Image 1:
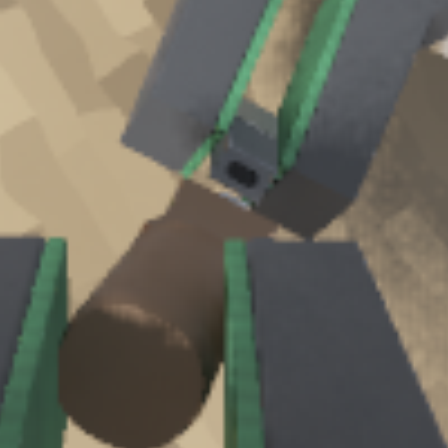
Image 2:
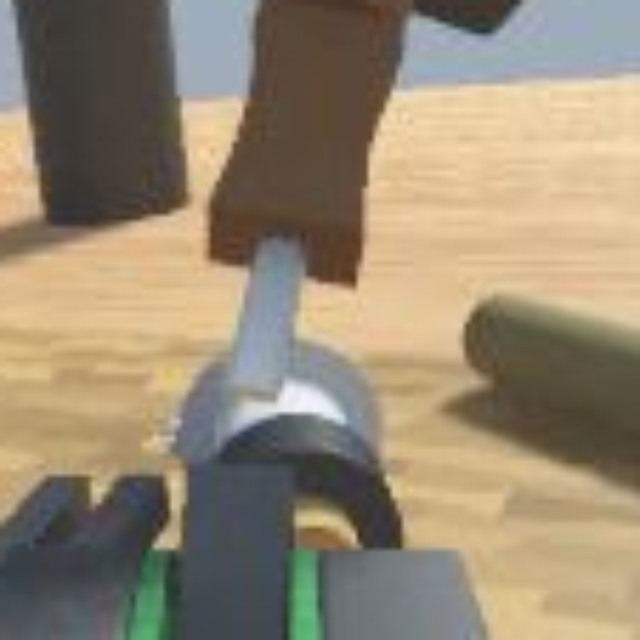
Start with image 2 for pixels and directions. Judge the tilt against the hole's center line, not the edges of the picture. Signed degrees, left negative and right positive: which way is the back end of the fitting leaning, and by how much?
+7.8°
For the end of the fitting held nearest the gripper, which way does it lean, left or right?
right
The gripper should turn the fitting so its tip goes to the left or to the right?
So the tip goes to the right.
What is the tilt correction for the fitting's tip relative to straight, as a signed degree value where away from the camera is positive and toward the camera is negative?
-1.7°
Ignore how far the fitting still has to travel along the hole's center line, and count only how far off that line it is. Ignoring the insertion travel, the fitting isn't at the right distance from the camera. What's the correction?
Bring it closer to the camera.
